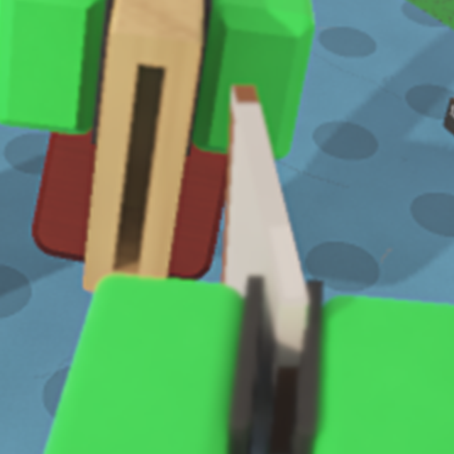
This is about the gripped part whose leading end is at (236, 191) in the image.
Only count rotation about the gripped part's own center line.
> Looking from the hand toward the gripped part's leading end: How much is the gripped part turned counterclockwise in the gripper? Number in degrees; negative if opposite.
0
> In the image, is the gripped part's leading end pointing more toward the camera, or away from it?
Away
